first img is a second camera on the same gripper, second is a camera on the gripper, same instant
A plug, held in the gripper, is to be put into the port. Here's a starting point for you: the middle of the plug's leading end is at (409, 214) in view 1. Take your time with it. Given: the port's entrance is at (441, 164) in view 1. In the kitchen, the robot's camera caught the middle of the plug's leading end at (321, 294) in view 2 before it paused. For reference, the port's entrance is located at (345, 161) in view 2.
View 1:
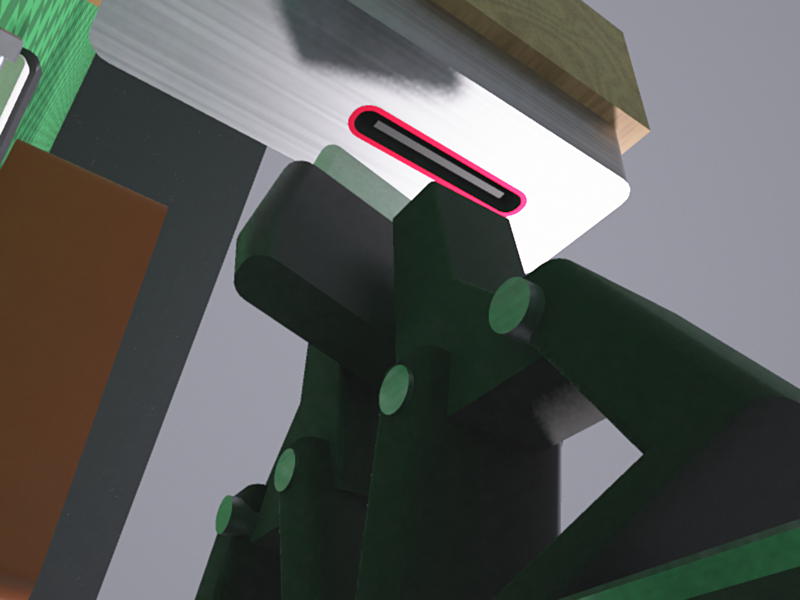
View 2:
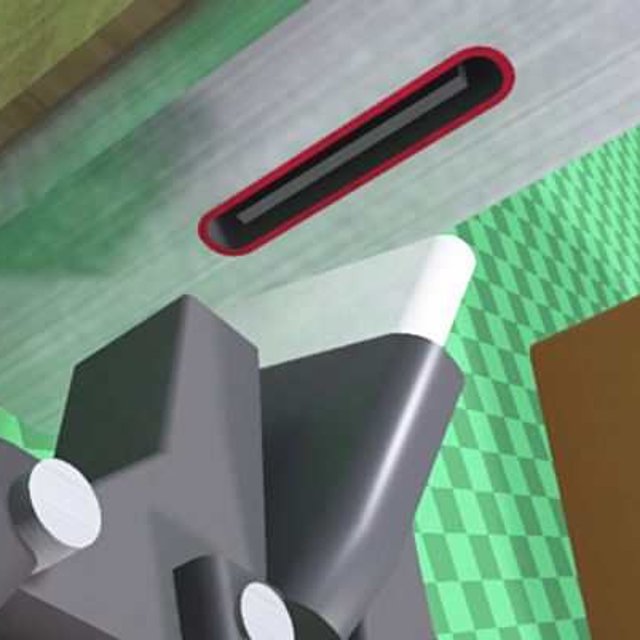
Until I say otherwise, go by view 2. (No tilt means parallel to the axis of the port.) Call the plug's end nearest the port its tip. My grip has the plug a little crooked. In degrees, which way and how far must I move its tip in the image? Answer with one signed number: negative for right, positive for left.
20°
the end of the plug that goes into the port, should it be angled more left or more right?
left
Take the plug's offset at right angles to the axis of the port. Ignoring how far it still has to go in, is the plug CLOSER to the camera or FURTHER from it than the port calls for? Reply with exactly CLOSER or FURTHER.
FURTHER
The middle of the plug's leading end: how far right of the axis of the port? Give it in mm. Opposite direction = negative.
-2.4
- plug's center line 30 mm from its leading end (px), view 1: (376, 332)
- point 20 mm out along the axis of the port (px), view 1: (442, 263)
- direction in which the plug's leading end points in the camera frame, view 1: [0.13, -0.52, 0.85]
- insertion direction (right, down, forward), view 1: [0.03, -0.78, 0.63]
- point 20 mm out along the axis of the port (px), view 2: (351, 335)
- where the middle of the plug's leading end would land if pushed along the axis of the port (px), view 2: (319, 198)
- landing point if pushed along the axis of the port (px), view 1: (410, 159)
